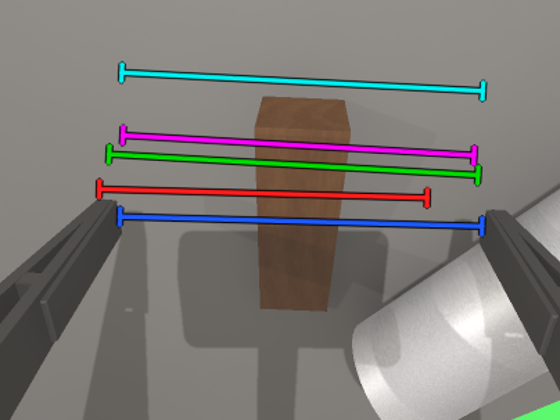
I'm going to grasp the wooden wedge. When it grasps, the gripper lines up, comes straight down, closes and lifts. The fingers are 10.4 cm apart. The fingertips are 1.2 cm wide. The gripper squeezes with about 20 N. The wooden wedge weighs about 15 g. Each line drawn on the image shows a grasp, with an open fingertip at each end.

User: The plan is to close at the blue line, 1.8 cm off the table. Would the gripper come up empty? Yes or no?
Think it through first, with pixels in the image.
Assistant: Open fingertips: [119, 216] and [482, 226]
Way in: clear.
Between the pads: nothing. They close 0.3 cm short of it.
Answer: Yes
